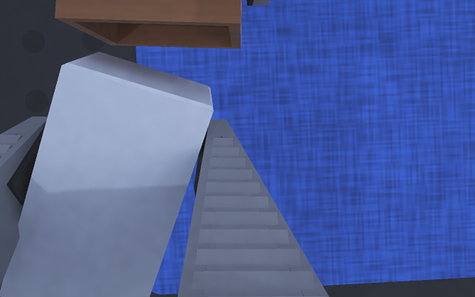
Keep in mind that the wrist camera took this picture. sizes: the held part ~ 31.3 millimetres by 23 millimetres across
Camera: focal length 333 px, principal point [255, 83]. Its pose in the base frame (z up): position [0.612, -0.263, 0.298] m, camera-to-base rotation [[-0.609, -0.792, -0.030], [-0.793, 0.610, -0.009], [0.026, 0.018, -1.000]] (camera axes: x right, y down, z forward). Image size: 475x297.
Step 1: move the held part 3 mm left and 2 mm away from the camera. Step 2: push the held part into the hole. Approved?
Not yet. That move goes the wrong way. Swing the held part's rear end 14.1 degrees right and 17.0 degrees towards the camera, pivoting on its tip. Turn it 9.8 degrees counterclockwise, as seen from its rear end. Move the held part 3 mm right and 2 mm away from the camera. Then push it straight in.
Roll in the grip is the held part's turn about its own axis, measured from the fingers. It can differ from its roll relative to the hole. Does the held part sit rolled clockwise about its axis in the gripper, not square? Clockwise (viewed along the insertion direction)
yes
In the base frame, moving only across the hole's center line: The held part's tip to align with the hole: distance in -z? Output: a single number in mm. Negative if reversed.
3
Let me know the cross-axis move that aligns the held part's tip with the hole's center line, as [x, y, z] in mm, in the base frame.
[-1.7, -1.7, -3.0]
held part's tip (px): [150, 76]
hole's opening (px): [165, 36]
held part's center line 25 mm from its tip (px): [121, 169]
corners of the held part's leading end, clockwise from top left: [67, 62], [99, 51], [208, 86], [211, 105]
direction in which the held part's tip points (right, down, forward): [0.33, -0.93, -0.13]
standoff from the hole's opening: 10 mm
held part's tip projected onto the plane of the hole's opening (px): [152, 33]
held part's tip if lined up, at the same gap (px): [163, 77]
